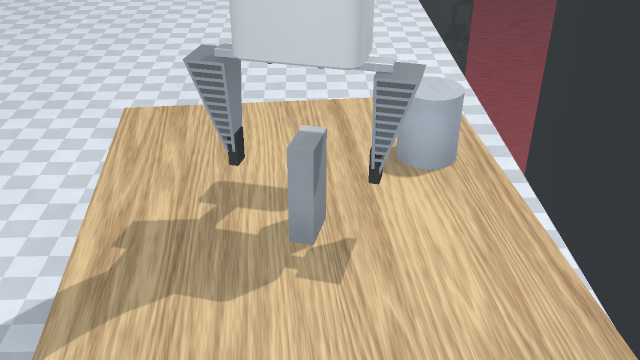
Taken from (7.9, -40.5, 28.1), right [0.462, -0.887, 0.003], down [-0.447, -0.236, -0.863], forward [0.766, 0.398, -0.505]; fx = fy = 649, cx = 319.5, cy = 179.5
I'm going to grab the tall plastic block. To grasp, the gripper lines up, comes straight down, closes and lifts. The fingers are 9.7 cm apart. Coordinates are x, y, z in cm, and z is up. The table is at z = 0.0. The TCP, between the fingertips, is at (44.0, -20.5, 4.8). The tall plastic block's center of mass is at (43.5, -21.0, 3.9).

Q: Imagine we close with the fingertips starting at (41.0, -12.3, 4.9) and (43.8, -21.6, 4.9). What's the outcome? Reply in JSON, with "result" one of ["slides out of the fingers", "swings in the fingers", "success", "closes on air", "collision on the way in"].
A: {"result": "collision on the way in"}
